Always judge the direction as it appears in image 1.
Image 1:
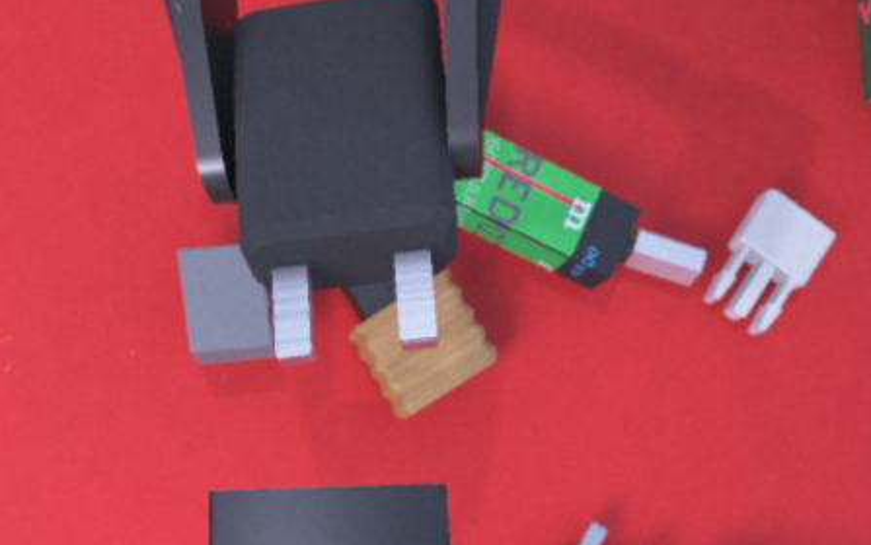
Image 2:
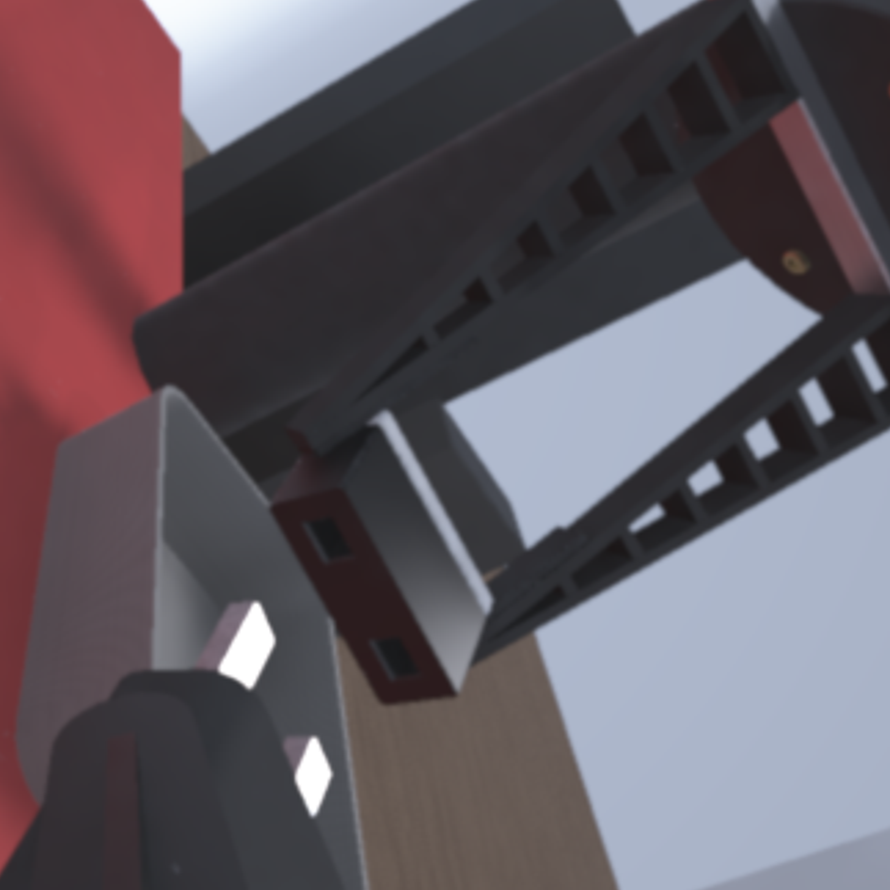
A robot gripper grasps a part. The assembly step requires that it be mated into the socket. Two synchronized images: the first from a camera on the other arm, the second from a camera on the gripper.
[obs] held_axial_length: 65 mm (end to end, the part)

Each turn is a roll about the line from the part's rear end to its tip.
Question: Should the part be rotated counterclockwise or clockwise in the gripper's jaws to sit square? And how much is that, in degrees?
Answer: Counterclockwise, 6°
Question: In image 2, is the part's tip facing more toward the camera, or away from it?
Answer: Away
